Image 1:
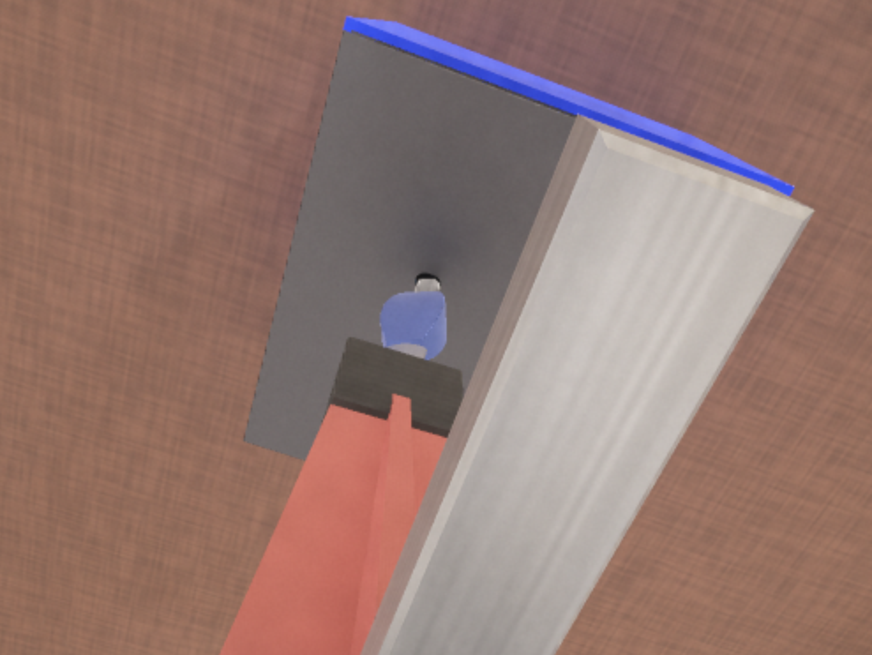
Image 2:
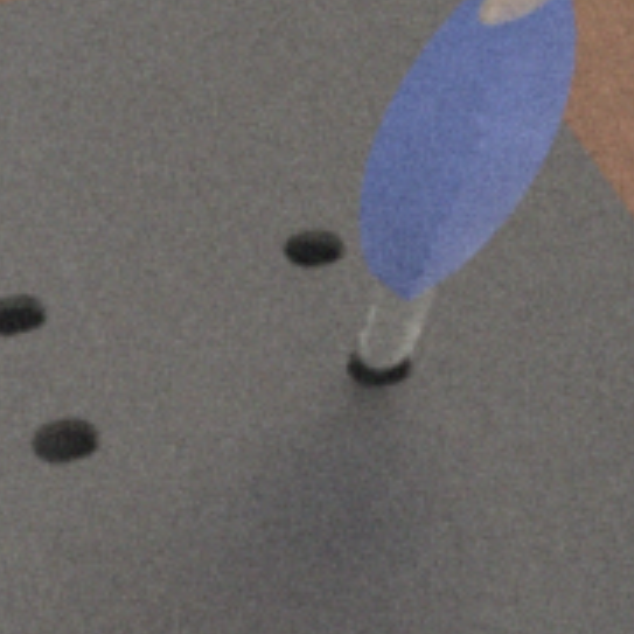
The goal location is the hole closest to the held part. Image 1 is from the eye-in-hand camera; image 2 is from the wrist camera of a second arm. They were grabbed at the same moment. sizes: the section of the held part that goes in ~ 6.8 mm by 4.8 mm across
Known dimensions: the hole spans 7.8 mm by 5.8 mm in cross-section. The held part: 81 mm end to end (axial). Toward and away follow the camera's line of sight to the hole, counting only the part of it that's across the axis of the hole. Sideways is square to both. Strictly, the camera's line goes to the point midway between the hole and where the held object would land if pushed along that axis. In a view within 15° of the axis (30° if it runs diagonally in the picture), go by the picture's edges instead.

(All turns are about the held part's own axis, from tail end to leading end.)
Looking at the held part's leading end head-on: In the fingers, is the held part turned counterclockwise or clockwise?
clockwise

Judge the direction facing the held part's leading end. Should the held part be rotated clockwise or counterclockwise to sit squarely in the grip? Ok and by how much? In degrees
counterclockwise, 22°

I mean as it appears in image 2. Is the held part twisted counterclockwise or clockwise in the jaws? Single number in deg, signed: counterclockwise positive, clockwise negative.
22

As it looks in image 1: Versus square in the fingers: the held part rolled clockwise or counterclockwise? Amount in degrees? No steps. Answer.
counterclockwise, 22°
